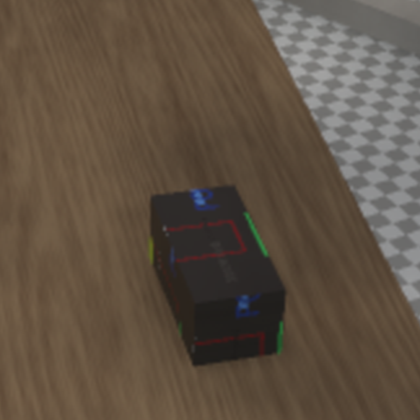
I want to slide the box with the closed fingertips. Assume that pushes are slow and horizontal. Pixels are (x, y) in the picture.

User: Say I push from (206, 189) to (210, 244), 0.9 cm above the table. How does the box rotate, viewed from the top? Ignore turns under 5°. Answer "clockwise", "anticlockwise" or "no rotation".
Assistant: no rotation
